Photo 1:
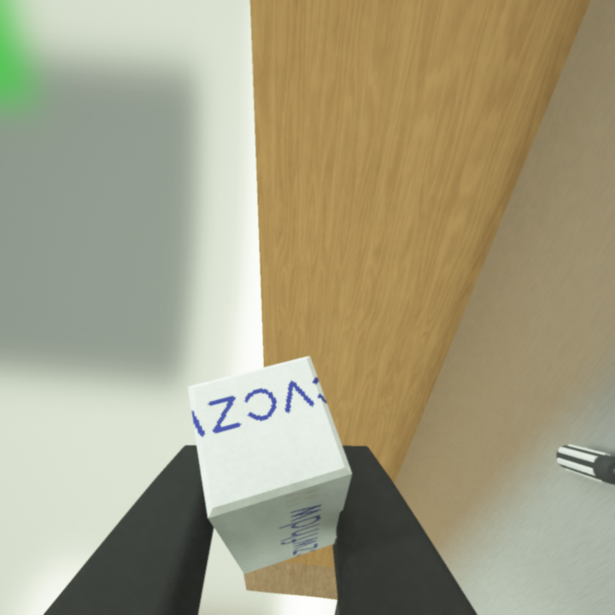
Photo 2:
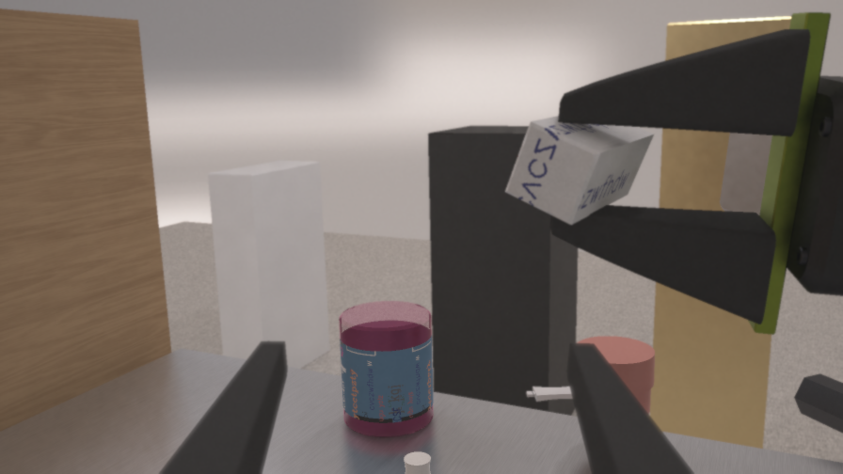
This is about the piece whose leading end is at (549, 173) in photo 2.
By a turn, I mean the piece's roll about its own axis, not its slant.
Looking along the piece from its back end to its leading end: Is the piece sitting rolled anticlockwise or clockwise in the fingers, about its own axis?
anticlockwise
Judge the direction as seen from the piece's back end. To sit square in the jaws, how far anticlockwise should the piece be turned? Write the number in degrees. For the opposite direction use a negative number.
-17.0
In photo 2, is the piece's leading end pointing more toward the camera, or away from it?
toward
